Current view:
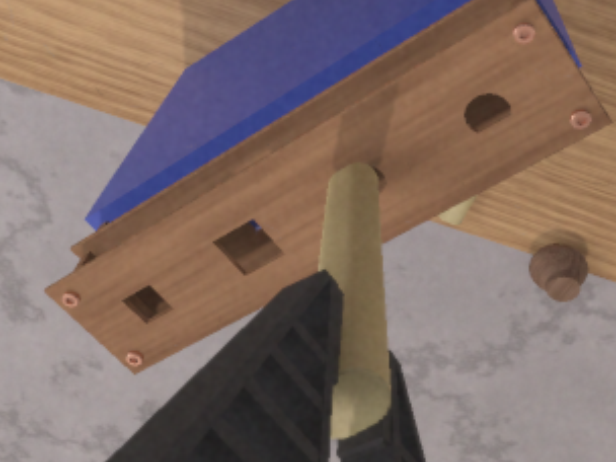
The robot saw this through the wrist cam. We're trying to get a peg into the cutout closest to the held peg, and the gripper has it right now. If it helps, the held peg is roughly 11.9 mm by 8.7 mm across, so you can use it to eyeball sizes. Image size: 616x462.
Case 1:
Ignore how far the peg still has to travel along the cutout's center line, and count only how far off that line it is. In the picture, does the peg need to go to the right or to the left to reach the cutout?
It needs to go to the right.
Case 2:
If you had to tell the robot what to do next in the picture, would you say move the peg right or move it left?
I'd say move it right.
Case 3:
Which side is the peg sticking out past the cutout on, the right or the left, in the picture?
left
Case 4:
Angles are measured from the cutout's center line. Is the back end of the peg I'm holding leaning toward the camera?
Yes.
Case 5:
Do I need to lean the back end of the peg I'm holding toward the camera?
No.
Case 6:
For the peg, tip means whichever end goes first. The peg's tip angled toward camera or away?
away
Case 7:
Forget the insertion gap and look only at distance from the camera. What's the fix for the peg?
Move it away from the camera.
